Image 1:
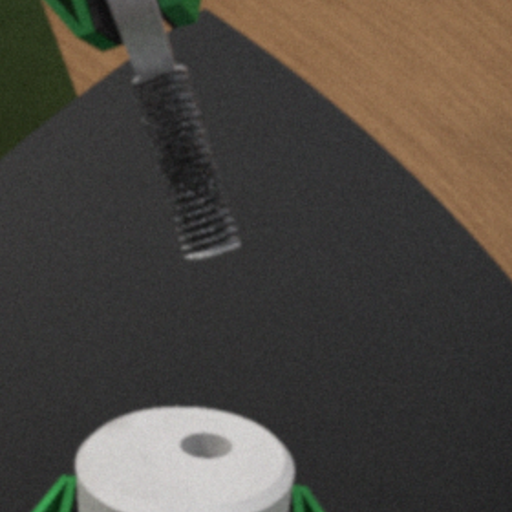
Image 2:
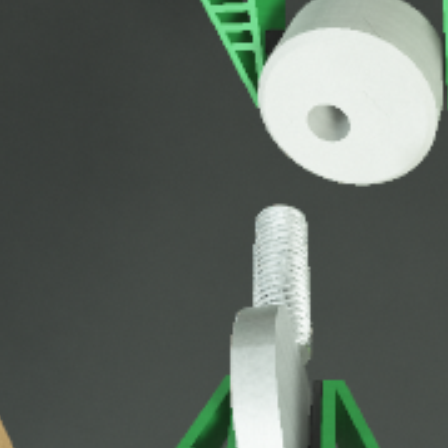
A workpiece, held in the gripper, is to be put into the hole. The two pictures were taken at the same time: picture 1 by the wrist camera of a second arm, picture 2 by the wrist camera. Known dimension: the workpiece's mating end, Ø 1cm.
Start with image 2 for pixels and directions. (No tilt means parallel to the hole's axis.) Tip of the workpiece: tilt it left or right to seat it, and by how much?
Right by 17°

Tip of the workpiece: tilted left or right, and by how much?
Left by 17°

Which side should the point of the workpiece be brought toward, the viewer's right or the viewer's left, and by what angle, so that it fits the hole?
The viewer's right, 17°

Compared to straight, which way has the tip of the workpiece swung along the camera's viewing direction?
Away from the camera

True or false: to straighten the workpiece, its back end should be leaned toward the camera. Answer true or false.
false

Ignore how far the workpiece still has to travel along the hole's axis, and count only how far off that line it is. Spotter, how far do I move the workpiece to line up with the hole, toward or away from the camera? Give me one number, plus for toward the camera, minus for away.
-2 mm

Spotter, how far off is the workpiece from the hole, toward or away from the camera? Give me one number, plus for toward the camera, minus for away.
+2 mm
